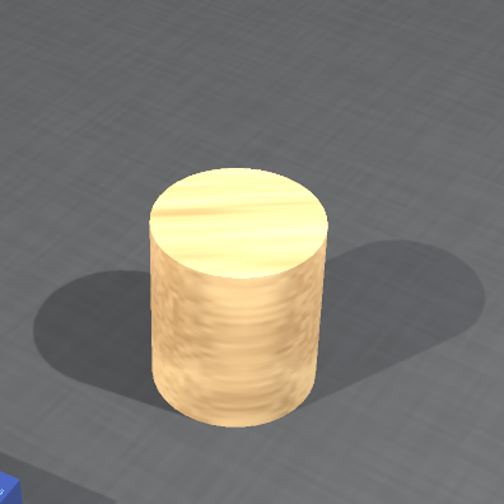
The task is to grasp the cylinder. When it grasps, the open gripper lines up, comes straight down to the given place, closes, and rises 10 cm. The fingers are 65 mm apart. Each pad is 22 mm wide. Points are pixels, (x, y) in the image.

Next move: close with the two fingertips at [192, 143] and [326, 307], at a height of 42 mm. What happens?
It's held firmly, and lifts cleanly.
